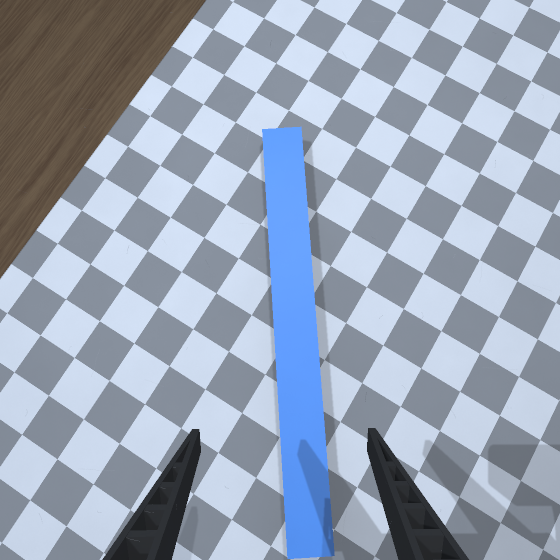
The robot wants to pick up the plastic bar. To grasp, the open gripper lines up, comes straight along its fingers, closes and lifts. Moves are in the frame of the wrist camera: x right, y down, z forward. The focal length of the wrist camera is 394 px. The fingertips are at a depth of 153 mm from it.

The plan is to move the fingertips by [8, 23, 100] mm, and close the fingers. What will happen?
It's held firmly, and lifts cleanly.
